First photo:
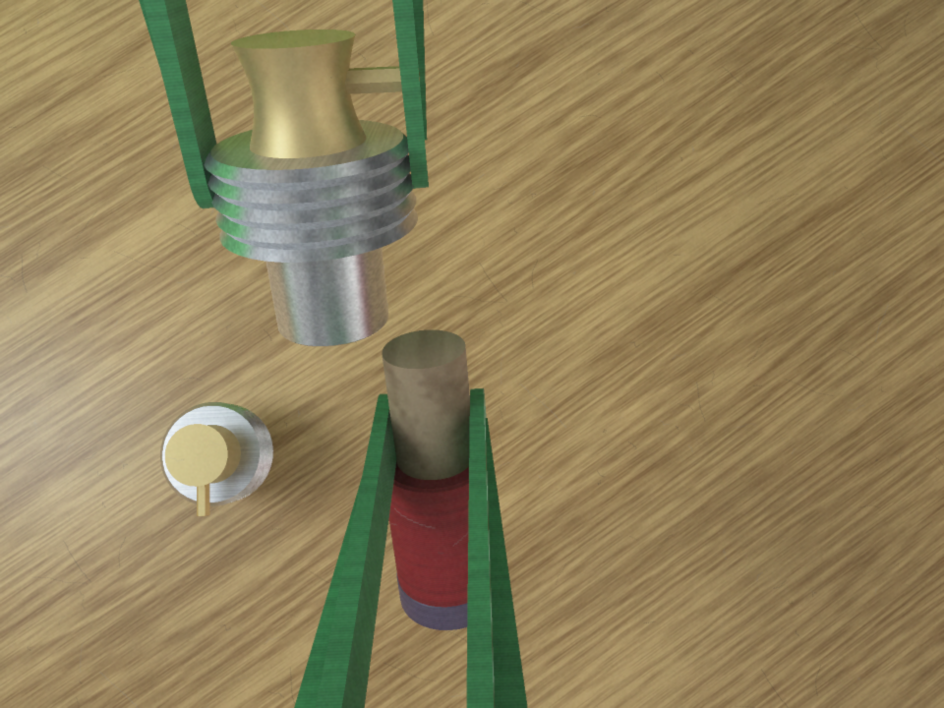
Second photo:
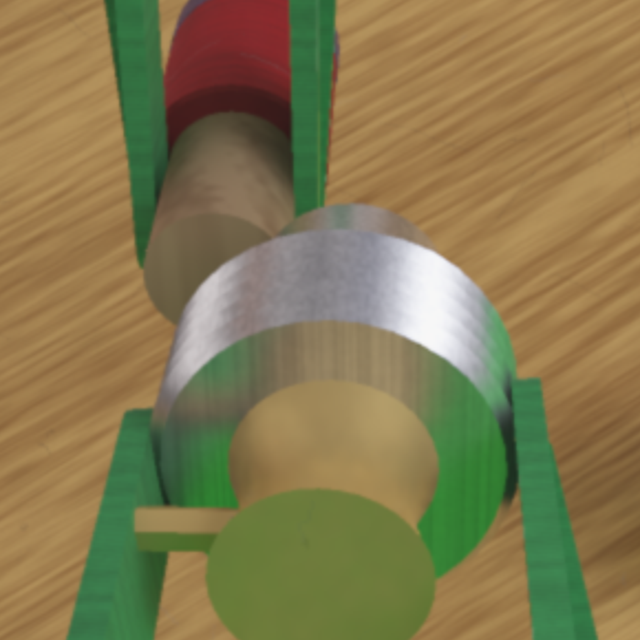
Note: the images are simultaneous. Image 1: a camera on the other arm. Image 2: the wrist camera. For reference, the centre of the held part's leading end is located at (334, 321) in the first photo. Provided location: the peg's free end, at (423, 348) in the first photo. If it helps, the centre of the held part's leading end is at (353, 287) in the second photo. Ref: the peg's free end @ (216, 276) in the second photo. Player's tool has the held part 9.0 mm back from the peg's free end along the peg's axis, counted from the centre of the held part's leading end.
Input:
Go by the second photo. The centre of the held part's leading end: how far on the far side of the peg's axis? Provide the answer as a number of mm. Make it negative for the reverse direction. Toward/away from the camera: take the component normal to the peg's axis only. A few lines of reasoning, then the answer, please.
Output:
The second photo: leading end at (353, 287), peg at (216, 276)
The first photo: leading end at (334, 321), peg at (423, 348)
Let g be the gap along the axis, d the offset away from the second photo's camera, and s the offset to the right in the second photo
s ≈ 15.1 mm
In the second photo it looks -1.4 mm out along the axis: 0.52 g + 0.85 d - 0.06 s = -1.4
In the first photo it looks 7.0 mm out along the axis: 0.89 g + 0.44 d + 0.11 s = 7.0
Solving: g = 9.0 mm, d = -6.1 mm
=> -6.1
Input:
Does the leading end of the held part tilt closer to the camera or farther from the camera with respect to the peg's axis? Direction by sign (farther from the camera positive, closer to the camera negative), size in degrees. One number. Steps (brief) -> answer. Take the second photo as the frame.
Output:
If it were straight, the held part would be seen about 31° from end-on
It's seen about 30° from end-on
Its back end leans 31 - 30 = 1° closer to the camera, so its leading end points farther from the camera
=> 1
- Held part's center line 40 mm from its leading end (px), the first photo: (302, 102)
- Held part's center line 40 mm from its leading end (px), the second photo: (328, 511)
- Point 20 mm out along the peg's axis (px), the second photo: (198, 376)
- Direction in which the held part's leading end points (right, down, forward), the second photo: [0.02, -0.49, 0.87]
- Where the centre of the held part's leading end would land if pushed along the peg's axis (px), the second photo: (355, 245)
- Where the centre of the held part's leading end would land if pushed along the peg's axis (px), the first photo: (341, 363)
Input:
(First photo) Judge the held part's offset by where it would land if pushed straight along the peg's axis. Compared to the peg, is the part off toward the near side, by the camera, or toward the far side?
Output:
Toward the near side, 1.4 mm.
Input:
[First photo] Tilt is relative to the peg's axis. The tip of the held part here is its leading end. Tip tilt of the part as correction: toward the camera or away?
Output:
As correction, the tip should be tilted 2° toward the camera.
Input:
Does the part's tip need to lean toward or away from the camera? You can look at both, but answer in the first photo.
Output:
It needs to lean toward the camera.
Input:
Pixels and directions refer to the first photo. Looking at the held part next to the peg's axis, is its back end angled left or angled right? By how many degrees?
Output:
Right, 1°
